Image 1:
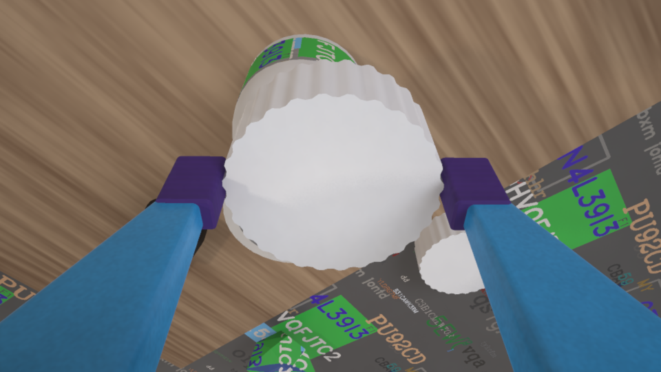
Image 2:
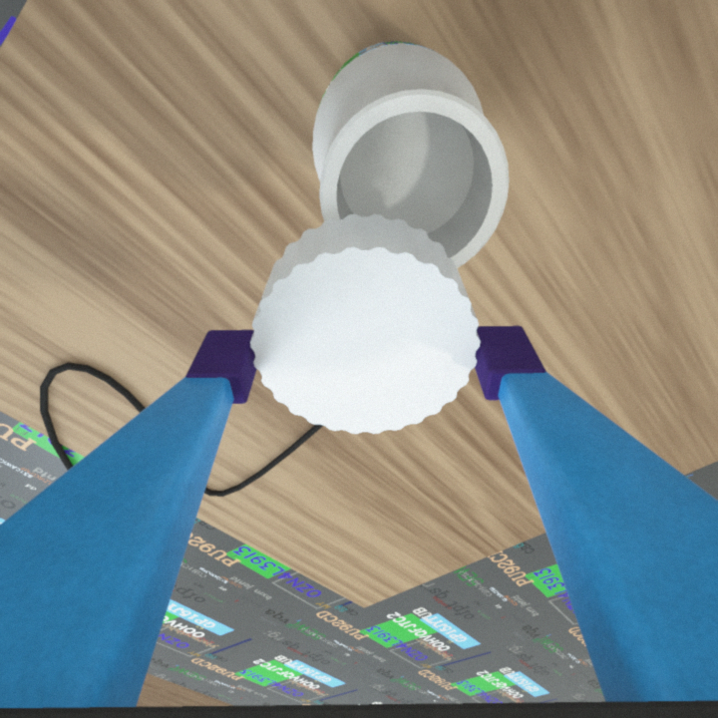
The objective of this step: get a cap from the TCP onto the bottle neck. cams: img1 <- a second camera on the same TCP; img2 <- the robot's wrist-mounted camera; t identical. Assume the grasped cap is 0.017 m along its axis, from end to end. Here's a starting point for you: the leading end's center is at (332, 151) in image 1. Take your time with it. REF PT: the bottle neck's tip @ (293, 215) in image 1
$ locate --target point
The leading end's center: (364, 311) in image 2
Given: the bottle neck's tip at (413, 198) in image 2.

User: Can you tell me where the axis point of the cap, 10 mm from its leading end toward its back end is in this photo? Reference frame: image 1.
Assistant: (332, 176)

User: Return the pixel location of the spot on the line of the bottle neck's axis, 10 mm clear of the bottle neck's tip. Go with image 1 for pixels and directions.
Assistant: (291, 241)

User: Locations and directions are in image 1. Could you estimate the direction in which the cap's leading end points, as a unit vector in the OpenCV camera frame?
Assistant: [0.00, -0.59, 0.81]

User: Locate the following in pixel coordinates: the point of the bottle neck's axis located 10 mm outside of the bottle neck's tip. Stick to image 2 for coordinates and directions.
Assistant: (419, 215)

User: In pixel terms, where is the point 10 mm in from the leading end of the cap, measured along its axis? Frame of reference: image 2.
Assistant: (365, 335)

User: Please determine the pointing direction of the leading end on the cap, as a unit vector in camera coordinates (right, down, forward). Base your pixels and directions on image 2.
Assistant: [0.00, -0.59, 0.81]

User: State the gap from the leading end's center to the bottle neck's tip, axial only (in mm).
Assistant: 5

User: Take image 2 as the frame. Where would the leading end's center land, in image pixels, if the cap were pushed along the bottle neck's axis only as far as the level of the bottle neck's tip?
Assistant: (364, 301)

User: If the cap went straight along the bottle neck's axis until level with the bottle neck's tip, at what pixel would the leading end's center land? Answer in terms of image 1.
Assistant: (332, 141)

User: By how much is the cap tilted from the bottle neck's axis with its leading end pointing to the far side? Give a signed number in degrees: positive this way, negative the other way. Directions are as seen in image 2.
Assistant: 0

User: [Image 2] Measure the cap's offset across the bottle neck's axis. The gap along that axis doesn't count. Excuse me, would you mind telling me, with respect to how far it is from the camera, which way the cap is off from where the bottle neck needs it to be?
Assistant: Too far from the camera

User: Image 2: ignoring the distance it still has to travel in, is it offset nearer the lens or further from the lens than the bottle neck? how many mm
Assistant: further from the lens, 22 mm

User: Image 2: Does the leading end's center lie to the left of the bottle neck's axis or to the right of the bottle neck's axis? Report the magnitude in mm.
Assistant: 13 mm left

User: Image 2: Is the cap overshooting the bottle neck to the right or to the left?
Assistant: left

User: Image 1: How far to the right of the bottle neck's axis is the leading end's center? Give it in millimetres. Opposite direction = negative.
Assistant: 9

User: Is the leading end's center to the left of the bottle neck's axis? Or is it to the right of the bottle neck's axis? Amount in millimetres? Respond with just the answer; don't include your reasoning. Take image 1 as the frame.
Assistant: 9 mm right
